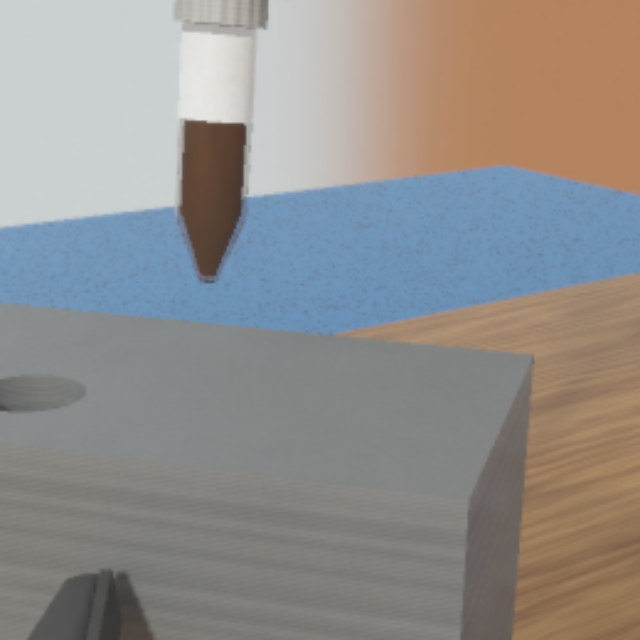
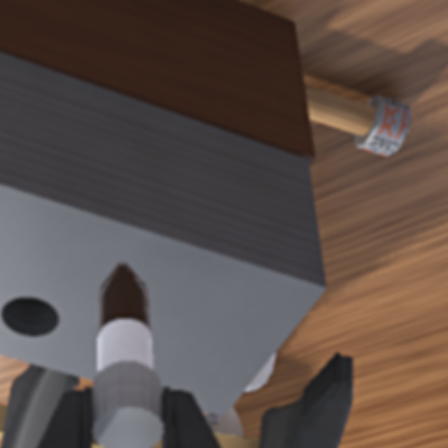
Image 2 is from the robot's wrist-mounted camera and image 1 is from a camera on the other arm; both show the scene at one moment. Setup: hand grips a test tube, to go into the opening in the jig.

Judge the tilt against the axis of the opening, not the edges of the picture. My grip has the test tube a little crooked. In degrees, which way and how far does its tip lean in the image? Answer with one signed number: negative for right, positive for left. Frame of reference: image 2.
3°
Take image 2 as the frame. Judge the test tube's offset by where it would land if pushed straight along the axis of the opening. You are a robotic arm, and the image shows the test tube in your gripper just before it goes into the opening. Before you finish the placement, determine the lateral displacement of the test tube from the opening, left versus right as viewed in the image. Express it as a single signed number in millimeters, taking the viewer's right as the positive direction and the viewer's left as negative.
+17.9 mm
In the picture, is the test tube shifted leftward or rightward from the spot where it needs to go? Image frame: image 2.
It's shifted rightward.
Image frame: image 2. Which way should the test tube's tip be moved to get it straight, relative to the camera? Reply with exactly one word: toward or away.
toward
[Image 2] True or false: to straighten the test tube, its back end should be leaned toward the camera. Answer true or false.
false
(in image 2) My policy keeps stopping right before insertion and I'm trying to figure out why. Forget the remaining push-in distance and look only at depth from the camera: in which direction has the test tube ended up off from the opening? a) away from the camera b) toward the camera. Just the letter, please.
b
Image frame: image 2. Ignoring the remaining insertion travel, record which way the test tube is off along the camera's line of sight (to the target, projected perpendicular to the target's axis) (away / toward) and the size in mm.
Toward, 26.2 mm
